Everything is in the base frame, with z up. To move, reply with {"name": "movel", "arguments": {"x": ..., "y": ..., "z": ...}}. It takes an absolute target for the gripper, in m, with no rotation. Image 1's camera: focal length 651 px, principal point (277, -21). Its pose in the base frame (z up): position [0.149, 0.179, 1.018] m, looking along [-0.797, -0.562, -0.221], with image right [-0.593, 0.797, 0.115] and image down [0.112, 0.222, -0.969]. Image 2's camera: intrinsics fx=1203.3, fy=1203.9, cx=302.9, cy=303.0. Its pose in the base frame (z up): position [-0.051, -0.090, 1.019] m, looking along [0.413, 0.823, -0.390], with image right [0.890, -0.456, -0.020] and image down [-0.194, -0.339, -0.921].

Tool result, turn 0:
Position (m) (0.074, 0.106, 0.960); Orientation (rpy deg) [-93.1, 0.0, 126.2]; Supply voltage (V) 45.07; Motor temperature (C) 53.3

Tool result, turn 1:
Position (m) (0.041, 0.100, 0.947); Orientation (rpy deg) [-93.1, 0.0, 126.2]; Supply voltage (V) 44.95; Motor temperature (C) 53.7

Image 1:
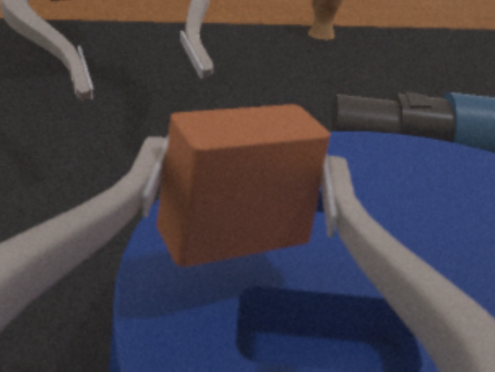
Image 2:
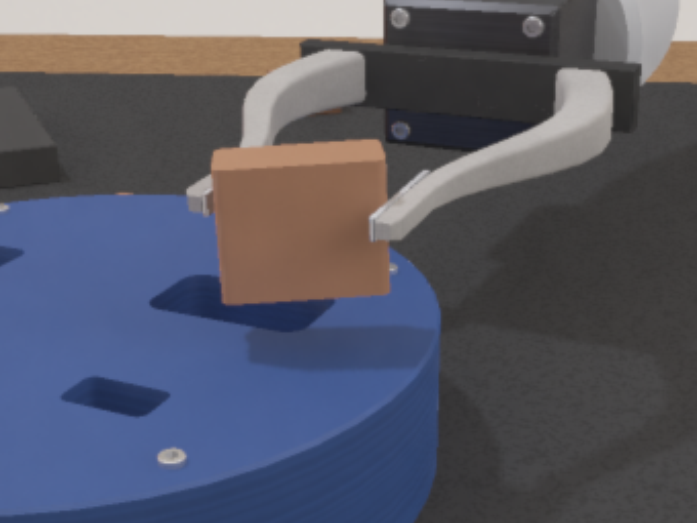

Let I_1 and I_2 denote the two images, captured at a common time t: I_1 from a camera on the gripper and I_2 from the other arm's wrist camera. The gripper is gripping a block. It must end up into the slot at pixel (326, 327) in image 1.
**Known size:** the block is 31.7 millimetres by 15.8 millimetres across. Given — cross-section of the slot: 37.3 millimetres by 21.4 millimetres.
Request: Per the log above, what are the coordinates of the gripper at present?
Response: (0.041, 0.100, 0.947)
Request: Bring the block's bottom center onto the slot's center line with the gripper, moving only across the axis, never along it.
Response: {"name": "movel", "arguments": {"x": 0.038, "y": 0.124, "z": 0.947}}
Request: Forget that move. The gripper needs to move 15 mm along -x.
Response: {"name": "movel", "arguments": {"x": 0.026, "y": 0.100, "z": 0.947}}
